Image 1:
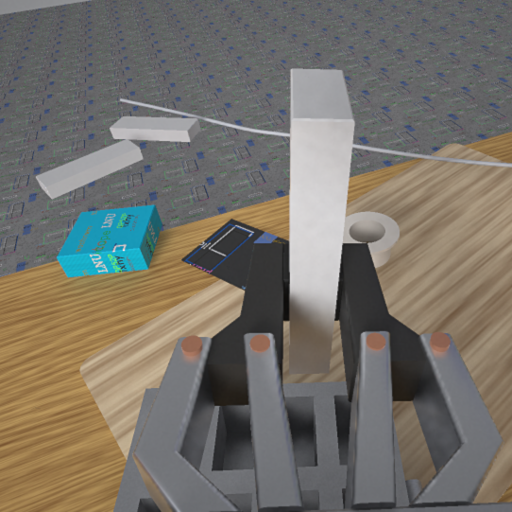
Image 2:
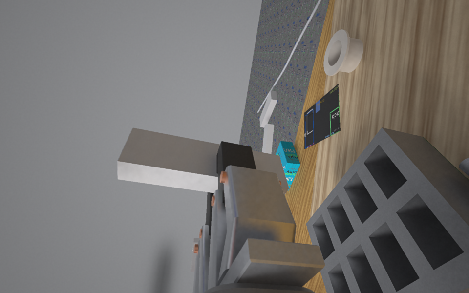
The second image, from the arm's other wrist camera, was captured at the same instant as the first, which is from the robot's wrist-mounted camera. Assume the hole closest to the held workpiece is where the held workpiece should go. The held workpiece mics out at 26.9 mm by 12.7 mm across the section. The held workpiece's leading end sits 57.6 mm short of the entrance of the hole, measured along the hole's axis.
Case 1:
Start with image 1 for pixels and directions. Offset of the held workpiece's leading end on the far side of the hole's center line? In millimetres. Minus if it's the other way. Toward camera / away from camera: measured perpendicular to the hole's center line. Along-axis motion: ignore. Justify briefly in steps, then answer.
Image 1: tip at (307, 339), hole at (296, 429)
Image 2: tip at (280, 178), hole at (359, 196)
Let g be the gap along the axis, d the offset away from image 1's camera, and s the offset to the right in image 1
s ≈ 4.2 mm
In image 1 it looks 28.0 mm out along the axis: 0.47 g + 0.88 d - 0.02 s = 28.0
In image 2 it looks 42.9 mm out along the axis: 0.77 g + 0.44 d - 0.46 s = 42.9
Solving: g = 57.6 mm, d = 1.2 mm
Answer: 1.2
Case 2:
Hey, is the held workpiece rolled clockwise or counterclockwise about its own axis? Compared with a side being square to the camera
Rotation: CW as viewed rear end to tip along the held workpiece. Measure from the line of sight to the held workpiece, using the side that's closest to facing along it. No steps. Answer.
counterclockwise
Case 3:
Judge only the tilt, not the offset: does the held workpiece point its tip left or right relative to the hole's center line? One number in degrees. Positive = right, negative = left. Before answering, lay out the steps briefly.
Tip at (307, 339)
50 mm back along its center line: (313, 226)
If it were straight, that would be at (309, 224)
The difference has a component of 4.1 px right
At about 3.65 px/mm, that's 4.1 / 3.65 = 1.1 mm
Its rear end leans asin(1.1 / 50) = 1° that way, so its tip points left
Answer: -1
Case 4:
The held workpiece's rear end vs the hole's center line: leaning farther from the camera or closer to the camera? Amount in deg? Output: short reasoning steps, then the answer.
If it were straight, the held workpiece would be seen about 38° from end-on
It's seen about 37° from end-on
Its rear end leans 38 - 37 = 1° closer to the camera, so its tip points farther from the camera
Answer: closer, 1 deg
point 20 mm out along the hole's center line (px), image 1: (296, 403)
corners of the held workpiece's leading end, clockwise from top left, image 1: (290, 310), (322, 310), (327, 373), (290, 373)
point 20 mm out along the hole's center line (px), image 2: (332, 192)
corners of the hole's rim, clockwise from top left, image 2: (356, 171), (378, 208), (362, 223), (343, 187)
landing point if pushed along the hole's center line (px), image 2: (362, 191)
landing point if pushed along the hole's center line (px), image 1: (306, 427)
